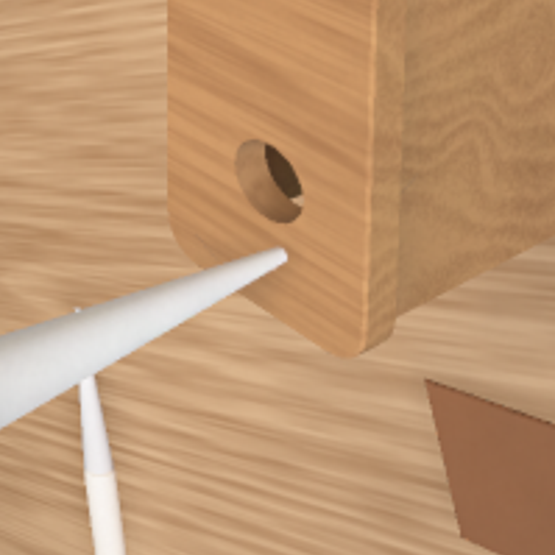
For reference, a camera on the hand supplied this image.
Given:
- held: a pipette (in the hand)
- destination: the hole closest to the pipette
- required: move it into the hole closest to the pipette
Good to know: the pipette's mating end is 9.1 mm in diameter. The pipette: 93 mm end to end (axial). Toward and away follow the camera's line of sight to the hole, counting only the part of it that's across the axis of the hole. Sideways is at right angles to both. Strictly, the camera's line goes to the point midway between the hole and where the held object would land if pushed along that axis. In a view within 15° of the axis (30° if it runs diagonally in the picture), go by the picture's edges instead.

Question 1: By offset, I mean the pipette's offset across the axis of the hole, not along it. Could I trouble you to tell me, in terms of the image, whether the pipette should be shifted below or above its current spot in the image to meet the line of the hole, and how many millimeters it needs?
Above, 7.7 mm
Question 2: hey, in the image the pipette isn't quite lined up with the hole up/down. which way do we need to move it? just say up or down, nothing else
up
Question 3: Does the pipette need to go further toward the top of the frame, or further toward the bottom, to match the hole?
Further toward the top
